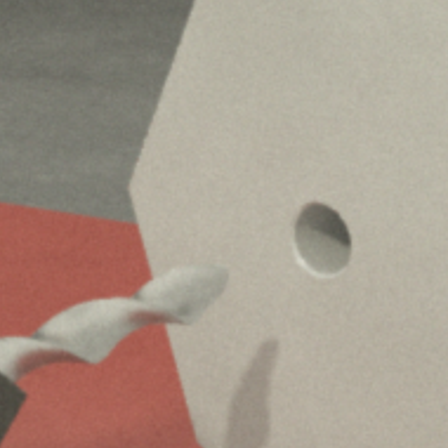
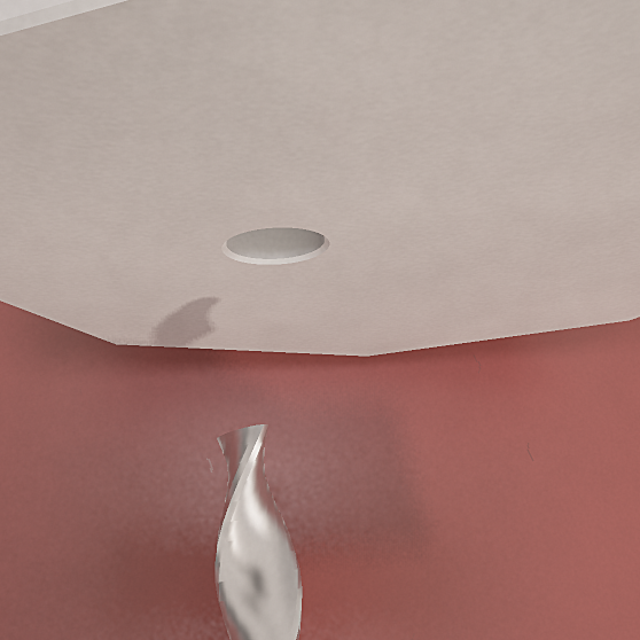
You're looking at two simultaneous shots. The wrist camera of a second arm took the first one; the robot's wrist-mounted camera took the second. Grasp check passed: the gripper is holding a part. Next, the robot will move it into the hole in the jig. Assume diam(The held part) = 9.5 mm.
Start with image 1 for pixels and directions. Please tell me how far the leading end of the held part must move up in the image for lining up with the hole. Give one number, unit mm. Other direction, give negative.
1.8
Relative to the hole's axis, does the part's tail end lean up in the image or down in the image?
Down
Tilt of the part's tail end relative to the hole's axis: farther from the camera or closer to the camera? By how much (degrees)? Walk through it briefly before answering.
Leading end at (212, 285)
30 mm back along its center line: (94, 331)
If it were straight, that would be at (82, 326)
The difference has a component of 9.4 px closer to the camera
At about 4.28 px/mm, that's 9.4 / 4.28 = 2.2 mm
Its tail end leans asin(2.2 / 30) = 4° that way, so its leading end points farther from the camera
Final answer: 4 degrees closer
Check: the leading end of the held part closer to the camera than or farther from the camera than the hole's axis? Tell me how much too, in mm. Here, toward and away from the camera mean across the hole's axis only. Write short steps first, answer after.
Image 1: leading end at (212, 285), hole at (320, 240)
Image 2: leading end at (242, 432), hole at (275, 247)
Let g be the gap along the axis, d the offset away from image 1's camera, and s the offset downward in image 1
s ≈ 1.8 mm
In image 1 it looks 18.9 mm out along the axis: 0.66 g + 0.75 d = 18.9
In image 2 it looks 21.5 mm out along the axis: 0.94 g + 0.14 d + 0.31 s = 21.5
Solving: g = 21.3 mm, d = 6.4 mm
Final answer: 6.4 mm farther
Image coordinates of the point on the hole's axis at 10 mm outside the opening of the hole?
(281, 252)
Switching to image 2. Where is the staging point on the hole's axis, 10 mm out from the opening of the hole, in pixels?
(279, 326)
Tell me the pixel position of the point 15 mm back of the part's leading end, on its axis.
(257, 569)
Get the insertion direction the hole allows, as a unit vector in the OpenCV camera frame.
[-0.06, -0.92, 0.39]
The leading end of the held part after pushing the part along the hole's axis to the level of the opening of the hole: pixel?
(237, 260)
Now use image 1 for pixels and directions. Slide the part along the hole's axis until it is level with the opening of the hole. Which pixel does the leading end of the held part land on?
(296, 258)
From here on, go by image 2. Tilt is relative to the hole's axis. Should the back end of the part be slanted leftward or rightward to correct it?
It should be slanted leftward.
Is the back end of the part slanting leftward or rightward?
It slants rightward.
